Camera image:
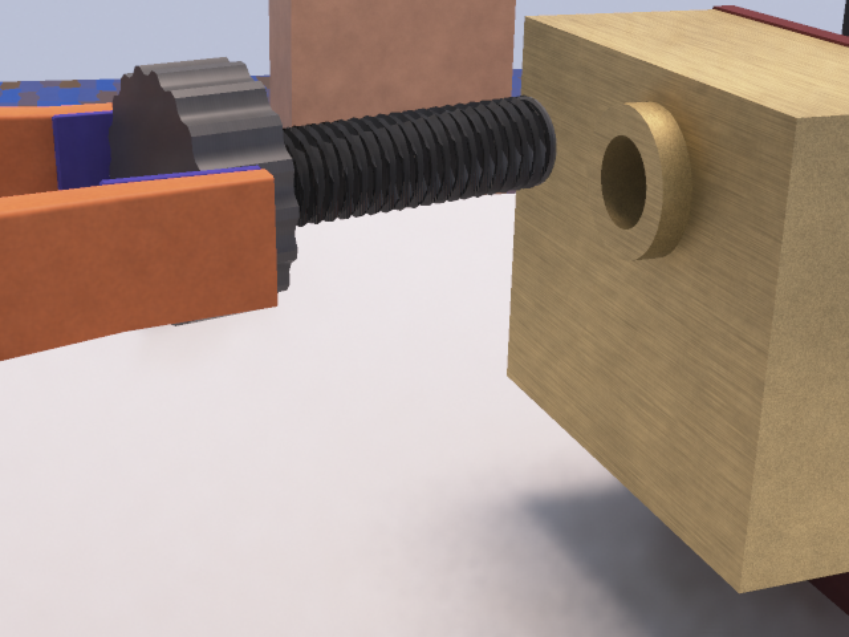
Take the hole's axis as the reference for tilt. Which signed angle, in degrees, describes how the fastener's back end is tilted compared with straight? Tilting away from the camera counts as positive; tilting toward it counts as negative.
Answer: -10.7°

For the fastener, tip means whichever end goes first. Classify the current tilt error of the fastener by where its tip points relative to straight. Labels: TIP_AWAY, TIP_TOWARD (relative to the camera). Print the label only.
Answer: TIP_AWAY

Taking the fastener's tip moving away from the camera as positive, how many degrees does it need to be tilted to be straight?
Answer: -10.7°

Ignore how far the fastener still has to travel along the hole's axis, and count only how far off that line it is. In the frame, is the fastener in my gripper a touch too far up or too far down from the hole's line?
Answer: up

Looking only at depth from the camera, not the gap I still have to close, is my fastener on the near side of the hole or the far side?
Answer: It's on the near side.

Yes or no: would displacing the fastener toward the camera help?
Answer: No

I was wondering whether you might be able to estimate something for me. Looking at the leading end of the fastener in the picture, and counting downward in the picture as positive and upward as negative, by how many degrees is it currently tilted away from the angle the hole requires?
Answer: -4.0°

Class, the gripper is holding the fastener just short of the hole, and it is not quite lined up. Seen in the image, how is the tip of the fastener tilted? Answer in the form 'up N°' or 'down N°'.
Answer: up 4.0°
